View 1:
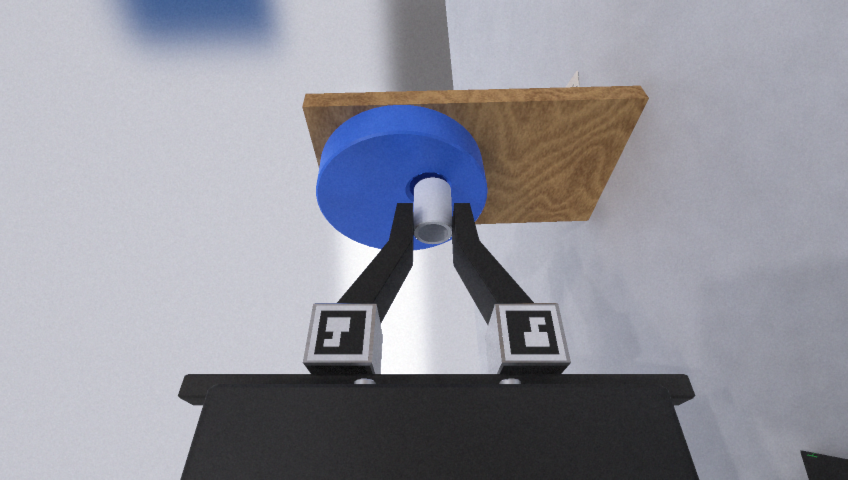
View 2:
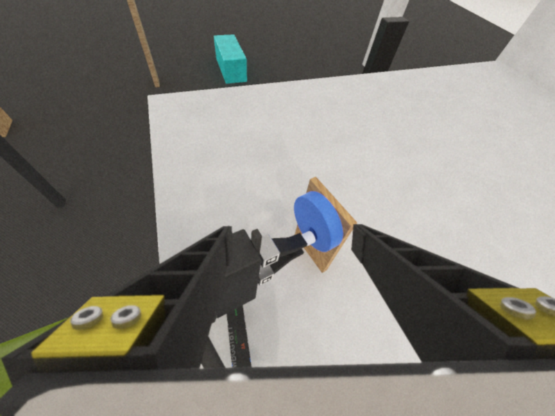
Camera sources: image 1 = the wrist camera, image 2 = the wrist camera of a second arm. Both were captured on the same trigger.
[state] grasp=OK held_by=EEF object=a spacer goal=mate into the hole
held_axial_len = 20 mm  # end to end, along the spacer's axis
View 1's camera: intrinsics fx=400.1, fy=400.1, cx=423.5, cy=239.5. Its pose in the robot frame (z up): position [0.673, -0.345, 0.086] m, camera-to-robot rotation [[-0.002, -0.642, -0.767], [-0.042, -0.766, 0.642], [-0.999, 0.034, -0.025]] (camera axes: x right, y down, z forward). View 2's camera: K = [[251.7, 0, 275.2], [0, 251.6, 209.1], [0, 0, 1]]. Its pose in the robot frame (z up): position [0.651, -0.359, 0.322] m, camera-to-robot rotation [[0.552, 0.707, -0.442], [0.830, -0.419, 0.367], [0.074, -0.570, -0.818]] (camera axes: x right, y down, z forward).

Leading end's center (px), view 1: [432, 190]
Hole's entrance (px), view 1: [428, 189]
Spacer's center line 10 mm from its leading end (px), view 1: [432, 211]
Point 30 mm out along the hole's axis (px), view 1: [433, 253]
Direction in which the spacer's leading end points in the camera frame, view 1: [0.00, -0.81, 0.59]
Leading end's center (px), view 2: [311, 236]
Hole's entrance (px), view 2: [312, 233]
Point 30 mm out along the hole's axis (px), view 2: [290, 245]
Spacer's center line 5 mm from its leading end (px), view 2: [307, 238]
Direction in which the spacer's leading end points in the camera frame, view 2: [0.86, -0.34, 0.37]
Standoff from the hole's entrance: 3 mm
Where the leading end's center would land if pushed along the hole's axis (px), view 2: [313, 235]
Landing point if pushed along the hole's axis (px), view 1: [432, 185]

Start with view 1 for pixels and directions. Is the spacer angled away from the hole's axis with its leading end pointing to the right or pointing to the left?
Right
